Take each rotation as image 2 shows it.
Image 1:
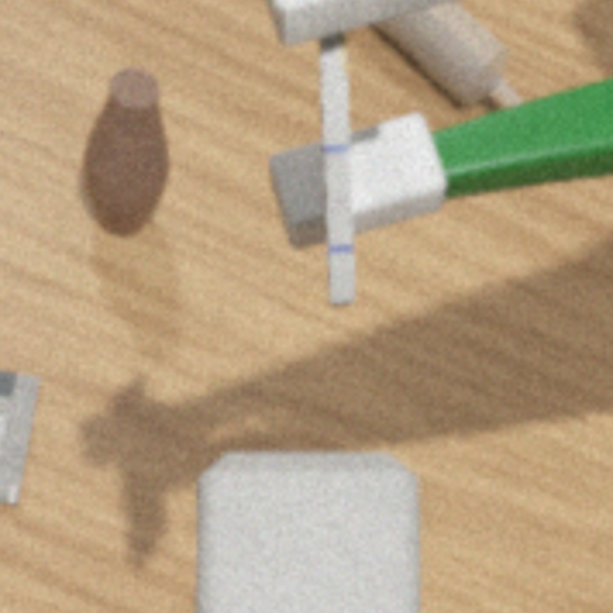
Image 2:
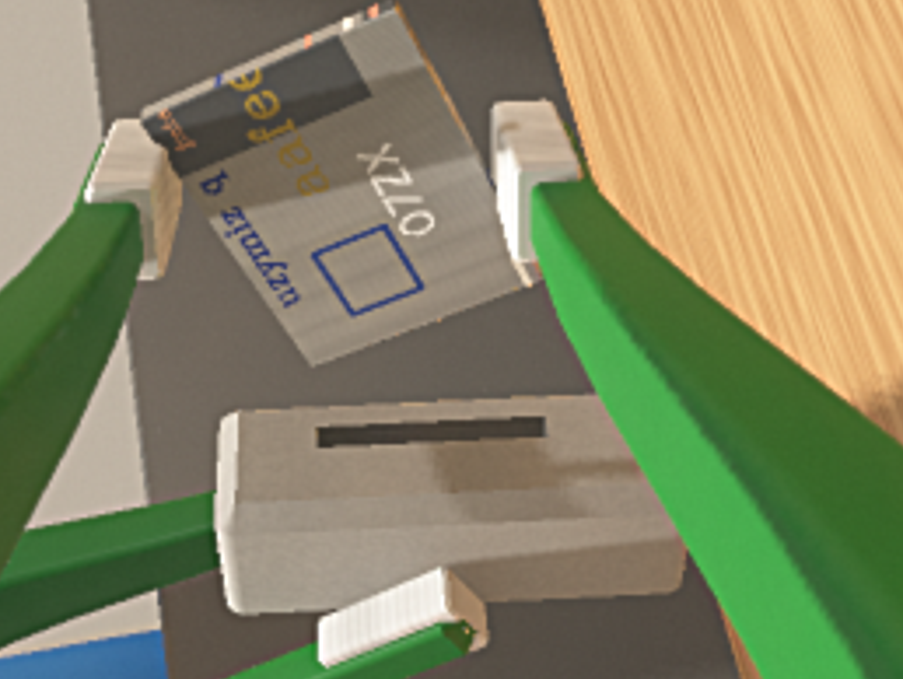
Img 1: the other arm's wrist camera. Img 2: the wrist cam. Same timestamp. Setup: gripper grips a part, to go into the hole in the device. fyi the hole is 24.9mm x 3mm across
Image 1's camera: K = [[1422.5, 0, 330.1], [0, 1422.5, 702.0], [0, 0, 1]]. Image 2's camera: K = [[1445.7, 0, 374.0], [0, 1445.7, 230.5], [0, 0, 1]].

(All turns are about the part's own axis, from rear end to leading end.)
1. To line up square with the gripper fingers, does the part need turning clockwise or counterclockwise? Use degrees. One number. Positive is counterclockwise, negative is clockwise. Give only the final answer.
1
